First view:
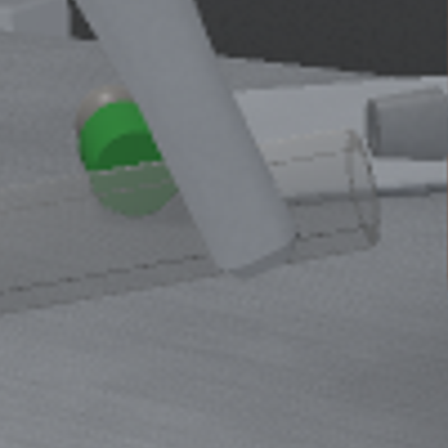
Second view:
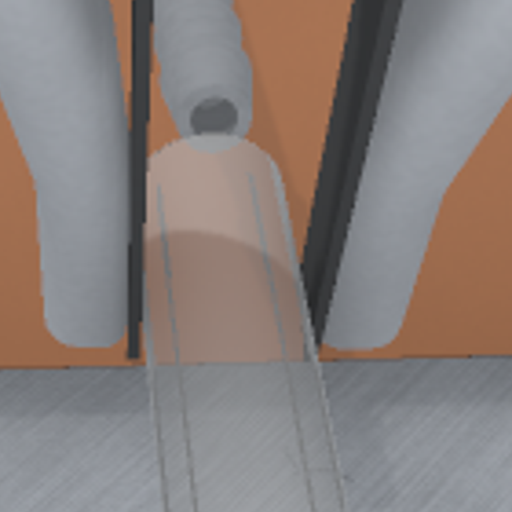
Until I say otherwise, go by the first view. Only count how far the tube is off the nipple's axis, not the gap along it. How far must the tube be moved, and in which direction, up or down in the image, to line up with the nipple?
5 mm up
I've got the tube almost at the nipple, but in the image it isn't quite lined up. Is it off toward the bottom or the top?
bottom
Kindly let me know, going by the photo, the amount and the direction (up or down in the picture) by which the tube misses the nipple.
Down, 5 mm
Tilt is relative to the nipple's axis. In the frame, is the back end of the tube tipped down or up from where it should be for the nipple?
down
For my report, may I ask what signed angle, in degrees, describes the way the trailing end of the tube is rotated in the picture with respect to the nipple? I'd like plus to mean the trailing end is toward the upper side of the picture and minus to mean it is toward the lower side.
-6.4°
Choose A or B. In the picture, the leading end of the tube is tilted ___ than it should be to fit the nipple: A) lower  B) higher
B
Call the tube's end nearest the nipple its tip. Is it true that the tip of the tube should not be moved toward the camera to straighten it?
Yes
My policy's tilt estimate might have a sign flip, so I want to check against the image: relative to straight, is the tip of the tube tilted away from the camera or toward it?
The tip is tilted toward the camera.
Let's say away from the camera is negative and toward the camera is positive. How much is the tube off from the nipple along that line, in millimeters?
-2 mm
